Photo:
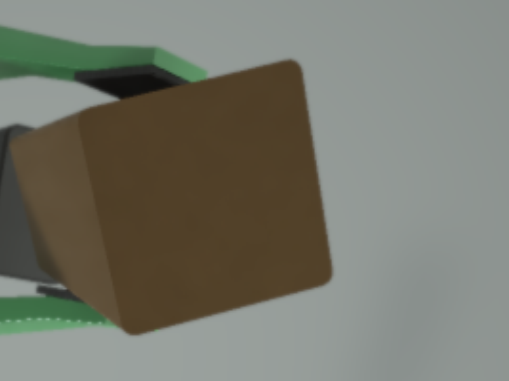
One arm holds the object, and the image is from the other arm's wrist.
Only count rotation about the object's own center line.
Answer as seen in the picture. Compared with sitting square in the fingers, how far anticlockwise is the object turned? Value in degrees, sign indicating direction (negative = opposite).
24

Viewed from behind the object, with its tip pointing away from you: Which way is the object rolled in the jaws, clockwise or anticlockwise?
clockwise

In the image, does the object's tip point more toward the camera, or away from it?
toward

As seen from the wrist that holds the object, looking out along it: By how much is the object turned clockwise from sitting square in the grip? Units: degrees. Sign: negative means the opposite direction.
24
